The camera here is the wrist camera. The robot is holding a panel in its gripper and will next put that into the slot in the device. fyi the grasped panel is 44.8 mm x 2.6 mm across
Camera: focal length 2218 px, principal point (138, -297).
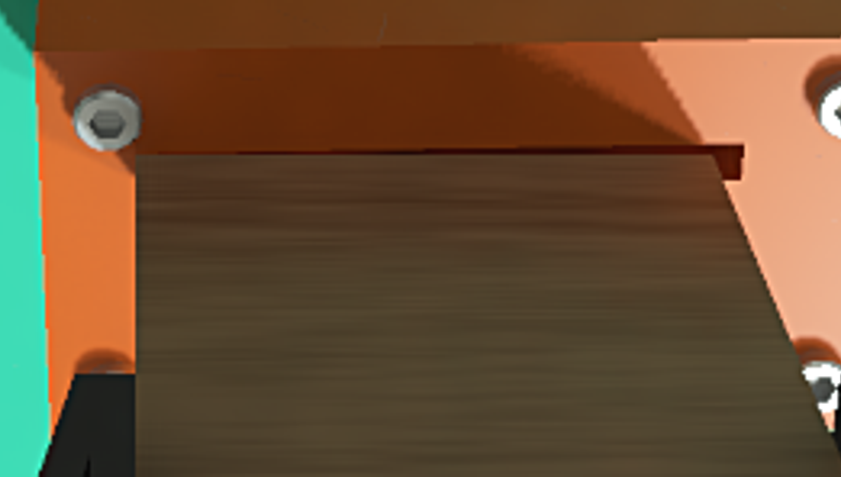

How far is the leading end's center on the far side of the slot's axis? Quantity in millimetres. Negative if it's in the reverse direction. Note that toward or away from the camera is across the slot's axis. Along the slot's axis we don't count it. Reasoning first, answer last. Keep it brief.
Leading end at (422, 166), slot at (450, 167)
Gap along the axis ≈ 0.2 mm
Pushed straight in, it lands at (422, 165)
Its miss has a component of 7.1 px toward the camera
Scale that way ≈ 10.82 px/mm
Offset = 7.1 / 10.82 = 0.7 mm
=> -0.7

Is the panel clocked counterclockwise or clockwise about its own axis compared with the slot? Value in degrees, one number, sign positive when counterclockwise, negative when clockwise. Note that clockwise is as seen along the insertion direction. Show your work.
Across its leading end, its midline runs from (135, 166) to (709, 166)
Matched to the slot, that would run from (135, 171) to (710, 161)
So it's rolled about 1° clockwise
=> -1

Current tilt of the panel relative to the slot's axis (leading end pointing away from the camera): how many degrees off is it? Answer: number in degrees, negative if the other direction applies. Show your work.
If it were straight, the panel would be seen about 35° from end-on
It's seen about 35° from end-on
Its tail end leans 35 - 35 = 0°
=> 0

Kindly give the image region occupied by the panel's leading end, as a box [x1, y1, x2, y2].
[135, 152, 711, 180]

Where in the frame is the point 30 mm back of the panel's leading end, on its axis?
(477, 428)

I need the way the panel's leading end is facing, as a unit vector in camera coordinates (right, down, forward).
[0.00, -0.38, 0.93]

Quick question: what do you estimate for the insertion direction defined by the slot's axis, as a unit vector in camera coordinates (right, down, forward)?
[0.00, -0.38, 0.93]
